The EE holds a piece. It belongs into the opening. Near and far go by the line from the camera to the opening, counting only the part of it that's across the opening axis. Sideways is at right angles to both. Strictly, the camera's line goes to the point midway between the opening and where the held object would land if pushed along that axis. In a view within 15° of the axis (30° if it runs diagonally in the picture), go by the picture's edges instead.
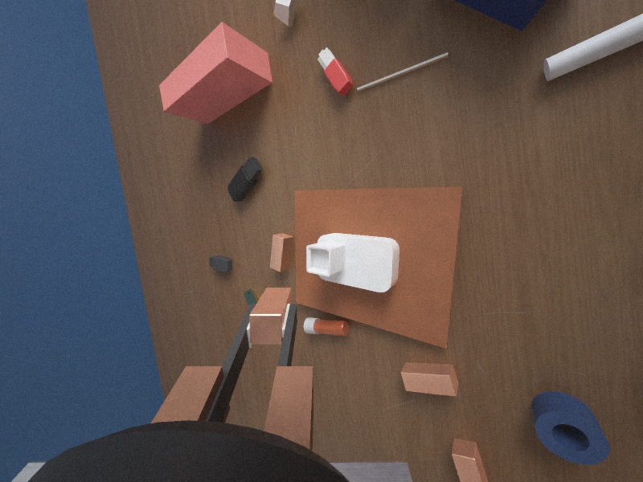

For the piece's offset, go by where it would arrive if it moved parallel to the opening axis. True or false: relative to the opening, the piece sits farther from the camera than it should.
True
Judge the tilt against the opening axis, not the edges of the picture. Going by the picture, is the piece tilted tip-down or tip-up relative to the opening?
tip-up
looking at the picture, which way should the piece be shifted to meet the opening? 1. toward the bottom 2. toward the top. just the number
2
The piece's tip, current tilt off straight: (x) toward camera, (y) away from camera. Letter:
y
